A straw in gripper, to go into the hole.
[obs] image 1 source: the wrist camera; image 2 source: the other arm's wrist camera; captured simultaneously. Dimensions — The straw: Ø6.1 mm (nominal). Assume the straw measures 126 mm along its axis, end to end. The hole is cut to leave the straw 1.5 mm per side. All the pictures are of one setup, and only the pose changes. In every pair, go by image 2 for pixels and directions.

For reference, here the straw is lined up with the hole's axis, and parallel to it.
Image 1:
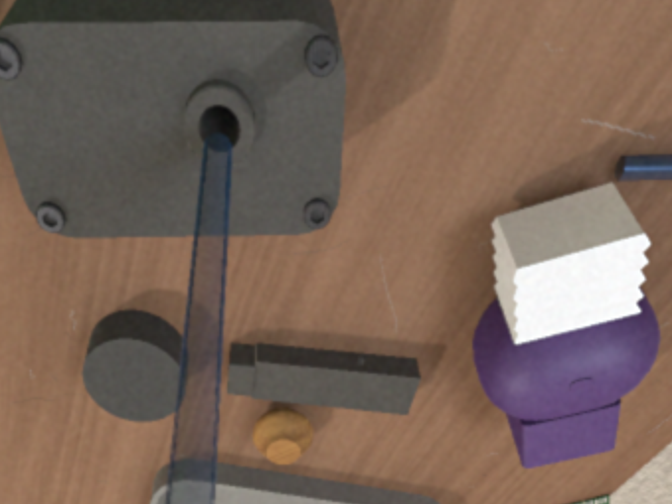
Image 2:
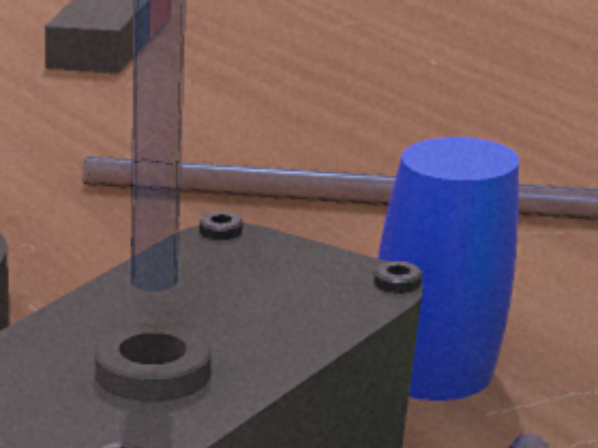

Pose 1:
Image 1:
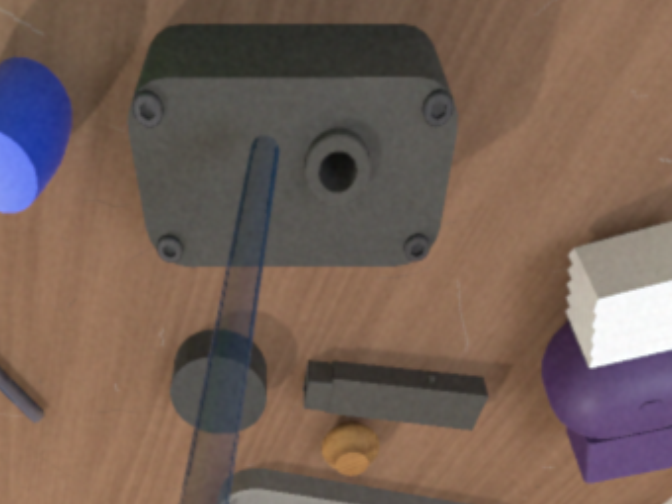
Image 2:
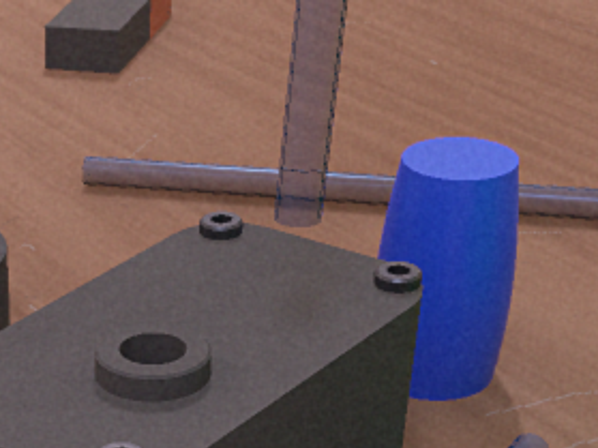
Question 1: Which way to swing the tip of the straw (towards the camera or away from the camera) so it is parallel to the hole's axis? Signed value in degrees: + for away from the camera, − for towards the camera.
3
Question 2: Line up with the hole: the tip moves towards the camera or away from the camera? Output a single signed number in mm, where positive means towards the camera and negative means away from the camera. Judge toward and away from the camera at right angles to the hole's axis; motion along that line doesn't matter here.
7.6
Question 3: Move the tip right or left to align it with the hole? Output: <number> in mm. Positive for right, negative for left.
-18.2
